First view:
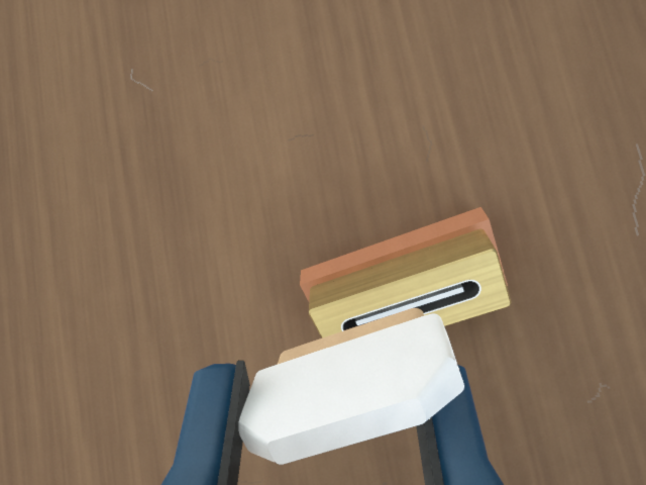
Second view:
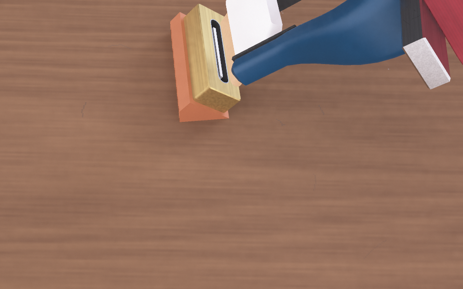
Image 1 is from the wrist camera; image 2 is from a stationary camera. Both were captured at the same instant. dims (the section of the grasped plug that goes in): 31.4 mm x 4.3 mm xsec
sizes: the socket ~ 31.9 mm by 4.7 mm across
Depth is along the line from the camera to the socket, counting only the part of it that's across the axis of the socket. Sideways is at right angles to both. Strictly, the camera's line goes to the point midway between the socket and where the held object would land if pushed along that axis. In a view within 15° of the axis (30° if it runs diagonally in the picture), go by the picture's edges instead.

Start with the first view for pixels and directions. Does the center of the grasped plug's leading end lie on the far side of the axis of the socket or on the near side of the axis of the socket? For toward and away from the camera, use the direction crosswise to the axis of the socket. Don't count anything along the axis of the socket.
near side
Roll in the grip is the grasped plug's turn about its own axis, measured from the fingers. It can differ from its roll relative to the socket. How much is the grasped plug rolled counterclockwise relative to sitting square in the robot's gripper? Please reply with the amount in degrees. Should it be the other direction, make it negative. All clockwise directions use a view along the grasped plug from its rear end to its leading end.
21.0
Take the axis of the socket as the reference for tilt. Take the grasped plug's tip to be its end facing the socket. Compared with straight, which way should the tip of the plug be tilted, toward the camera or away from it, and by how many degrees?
Toward the camera, 12.2°
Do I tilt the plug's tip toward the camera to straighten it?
Yes.
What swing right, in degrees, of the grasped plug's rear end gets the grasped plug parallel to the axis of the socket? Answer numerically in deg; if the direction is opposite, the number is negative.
2.2
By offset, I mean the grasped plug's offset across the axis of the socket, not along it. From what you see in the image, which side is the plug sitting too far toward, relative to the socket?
The left
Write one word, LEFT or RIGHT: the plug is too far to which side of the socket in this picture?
LEFT
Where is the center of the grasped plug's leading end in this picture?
(350, 338)
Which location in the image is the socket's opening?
(409, 308)
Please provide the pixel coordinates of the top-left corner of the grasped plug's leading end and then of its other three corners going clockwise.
(278, 352), (418, 305), (425, 323), (286, 369)
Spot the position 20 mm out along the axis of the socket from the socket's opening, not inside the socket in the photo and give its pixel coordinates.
(424, 372)
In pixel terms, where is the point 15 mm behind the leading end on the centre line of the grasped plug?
(347, 379)
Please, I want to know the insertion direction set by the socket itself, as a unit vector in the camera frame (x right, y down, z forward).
[0.01, -0.48, 0.88]
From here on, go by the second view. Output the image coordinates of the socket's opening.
(219, 50)
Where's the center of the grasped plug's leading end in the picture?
(230, 53)
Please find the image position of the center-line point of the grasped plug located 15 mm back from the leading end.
(250, 26)
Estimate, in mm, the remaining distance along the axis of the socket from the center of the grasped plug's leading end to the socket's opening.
11 mm
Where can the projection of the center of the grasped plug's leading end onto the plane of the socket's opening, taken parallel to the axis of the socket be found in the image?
(210, 69)
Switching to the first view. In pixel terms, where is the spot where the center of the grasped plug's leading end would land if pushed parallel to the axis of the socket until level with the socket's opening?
(348, 305)
